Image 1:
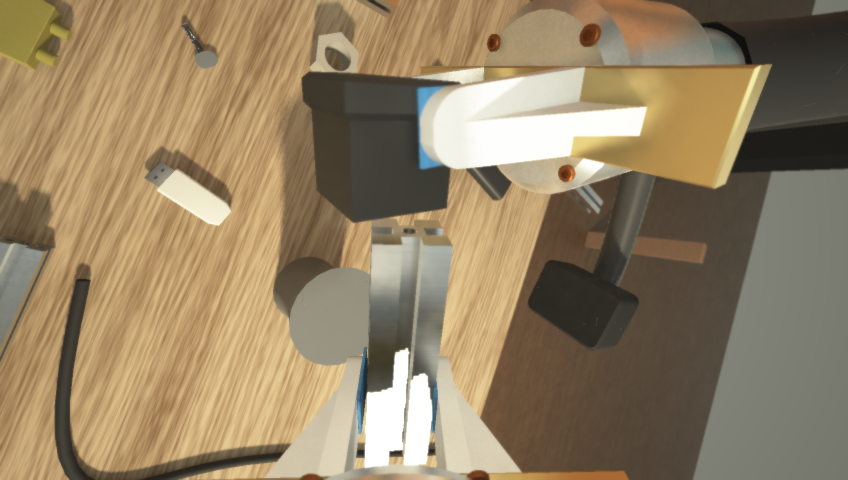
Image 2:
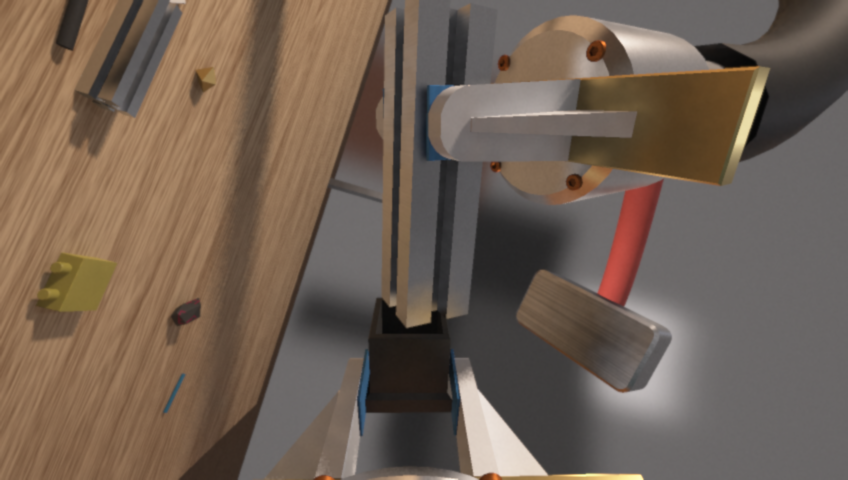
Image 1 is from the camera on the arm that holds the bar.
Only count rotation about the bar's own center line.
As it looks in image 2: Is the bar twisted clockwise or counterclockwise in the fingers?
clockwise
